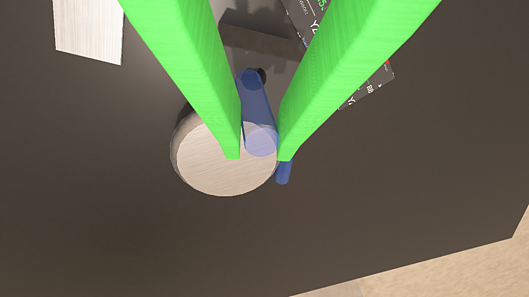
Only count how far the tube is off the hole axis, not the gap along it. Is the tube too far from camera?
No
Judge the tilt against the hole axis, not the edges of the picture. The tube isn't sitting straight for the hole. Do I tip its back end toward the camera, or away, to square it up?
Toward
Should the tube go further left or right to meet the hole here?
right
